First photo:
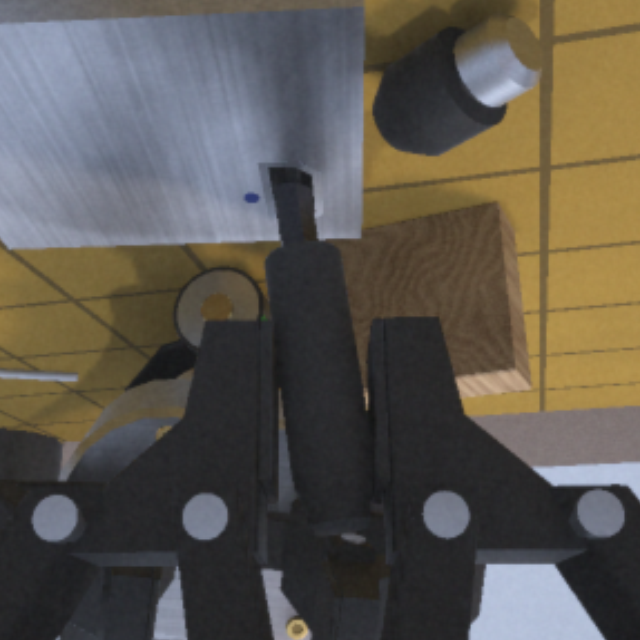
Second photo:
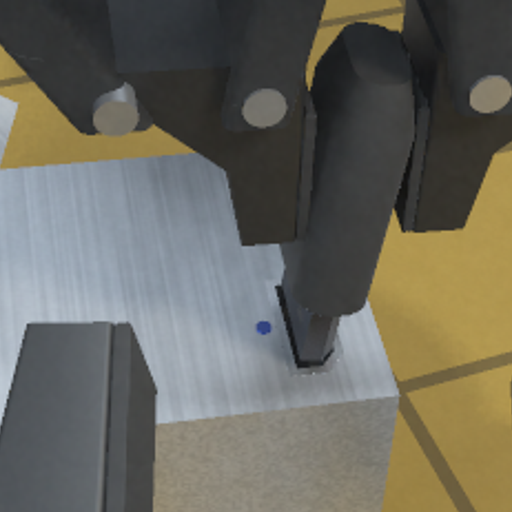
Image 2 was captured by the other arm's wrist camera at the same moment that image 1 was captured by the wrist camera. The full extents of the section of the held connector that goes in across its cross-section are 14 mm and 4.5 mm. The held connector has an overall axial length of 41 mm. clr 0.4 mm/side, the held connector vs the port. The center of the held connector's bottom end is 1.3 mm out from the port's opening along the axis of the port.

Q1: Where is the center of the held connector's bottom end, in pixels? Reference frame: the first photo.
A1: (293, 207)
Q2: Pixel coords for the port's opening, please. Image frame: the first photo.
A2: (293, 195)
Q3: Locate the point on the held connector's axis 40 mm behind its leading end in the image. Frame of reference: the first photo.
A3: (339, 520)
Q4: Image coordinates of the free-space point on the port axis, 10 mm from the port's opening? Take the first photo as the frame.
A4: (293, 265)
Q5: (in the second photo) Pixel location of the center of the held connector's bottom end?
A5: (307, 321)
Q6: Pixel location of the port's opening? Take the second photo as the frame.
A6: (305, 324)
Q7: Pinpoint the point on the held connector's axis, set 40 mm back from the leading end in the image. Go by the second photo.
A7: (374, 59)
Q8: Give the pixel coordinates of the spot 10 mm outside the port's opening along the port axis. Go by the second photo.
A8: (310, 267)
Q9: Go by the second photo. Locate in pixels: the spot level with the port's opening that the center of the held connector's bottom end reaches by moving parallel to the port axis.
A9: (306, 328)
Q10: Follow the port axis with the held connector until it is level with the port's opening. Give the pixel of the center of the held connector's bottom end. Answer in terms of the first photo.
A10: (293, 198)
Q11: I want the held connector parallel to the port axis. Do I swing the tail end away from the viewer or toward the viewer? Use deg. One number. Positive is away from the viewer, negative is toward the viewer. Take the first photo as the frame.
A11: 1
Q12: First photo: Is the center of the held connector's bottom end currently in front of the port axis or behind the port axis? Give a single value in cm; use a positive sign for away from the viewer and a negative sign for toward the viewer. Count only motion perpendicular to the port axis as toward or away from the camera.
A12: 0.08
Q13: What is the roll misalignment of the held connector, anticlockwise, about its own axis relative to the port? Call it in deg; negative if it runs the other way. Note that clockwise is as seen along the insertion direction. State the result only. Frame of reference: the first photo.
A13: -2
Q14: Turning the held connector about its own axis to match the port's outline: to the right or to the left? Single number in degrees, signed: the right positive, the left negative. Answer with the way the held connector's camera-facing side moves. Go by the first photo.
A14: -2
